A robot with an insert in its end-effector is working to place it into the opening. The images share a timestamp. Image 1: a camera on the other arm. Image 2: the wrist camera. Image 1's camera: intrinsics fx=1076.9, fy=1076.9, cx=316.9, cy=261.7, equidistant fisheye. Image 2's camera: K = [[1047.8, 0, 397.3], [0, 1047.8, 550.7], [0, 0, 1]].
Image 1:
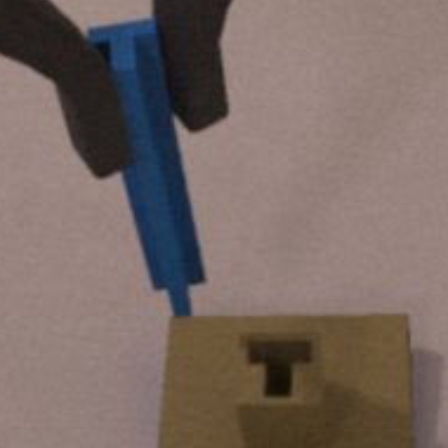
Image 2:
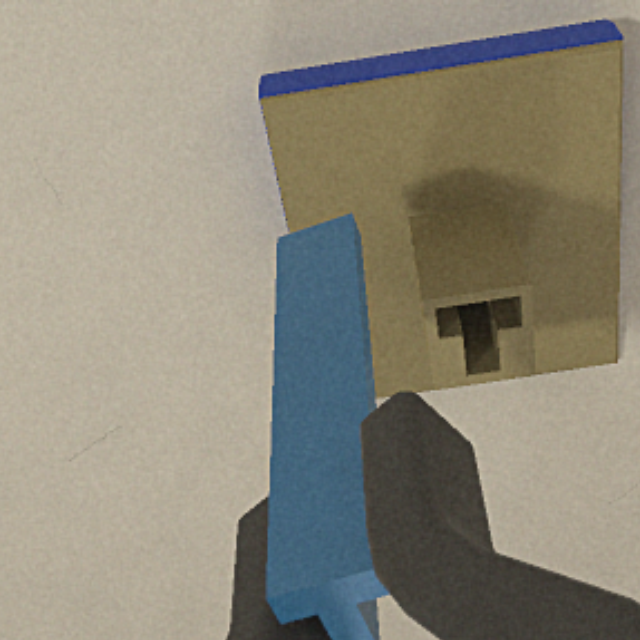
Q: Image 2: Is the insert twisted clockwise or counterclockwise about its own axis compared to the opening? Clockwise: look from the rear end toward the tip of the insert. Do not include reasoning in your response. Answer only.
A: counterclockwise

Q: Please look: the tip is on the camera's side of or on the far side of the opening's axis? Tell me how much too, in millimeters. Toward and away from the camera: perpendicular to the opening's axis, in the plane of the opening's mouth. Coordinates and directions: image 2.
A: camera's side, 17.2 mm

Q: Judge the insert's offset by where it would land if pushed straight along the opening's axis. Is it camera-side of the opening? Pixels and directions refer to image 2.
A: Yes.

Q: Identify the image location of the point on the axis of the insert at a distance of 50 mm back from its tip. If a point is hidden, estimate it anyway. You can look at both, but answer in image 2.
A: (337, 486)

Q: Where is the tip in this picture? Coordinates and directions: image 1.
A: (180, 294)

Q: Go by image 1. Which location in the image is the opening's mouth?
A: (278, 368)

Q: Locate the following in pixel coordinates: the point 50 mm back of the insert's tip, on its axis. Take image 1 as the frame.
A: (141, 130)

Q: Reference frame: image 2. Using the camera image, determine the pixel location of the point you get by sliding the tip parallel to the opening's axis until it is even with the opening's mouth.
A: (328, 258)

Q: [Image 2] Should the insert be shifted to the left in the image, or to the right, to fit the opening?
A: It should be shifted to the right.

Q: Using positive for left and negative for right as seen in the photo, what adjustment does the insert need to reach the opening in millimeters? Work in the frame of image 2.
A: -20.5 mm

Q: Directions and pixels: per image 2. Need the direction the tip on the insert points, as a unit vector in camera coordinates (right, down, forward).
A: [-0.07, -0.69, 0.72]

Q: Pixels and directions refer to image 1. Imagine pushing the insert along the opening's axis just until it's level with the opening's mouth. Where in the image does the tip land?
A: (181, 296)

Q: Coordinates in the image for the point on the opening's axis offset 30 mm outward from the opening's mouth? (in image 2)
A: (509, 461)

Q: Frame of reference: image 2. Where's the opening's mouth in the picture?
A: (480, 339)

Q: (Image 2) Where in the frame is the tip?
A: (328, 259)
